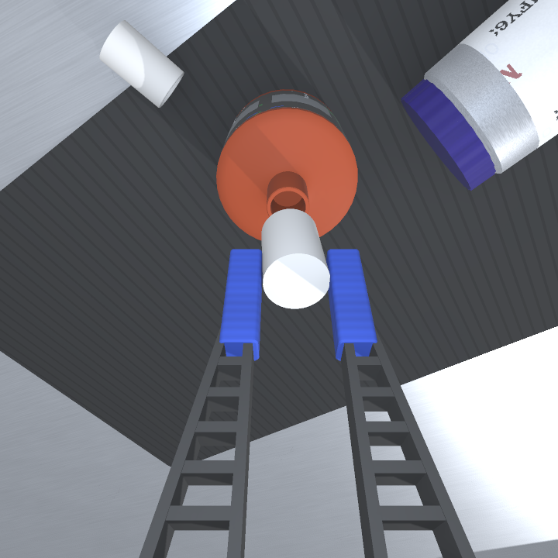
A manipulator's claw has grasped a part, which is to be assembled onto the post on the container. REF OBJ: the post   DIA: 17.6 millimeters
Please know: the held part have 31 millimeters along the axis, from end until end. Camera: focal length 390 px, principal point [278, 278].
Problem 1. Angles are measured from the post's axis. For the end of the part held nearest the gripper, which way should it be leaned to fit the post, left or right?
left
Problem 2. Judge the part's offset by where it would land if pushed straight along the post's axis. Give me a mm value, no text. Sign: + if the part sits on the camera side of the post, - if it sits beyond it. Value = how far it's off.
-2.5
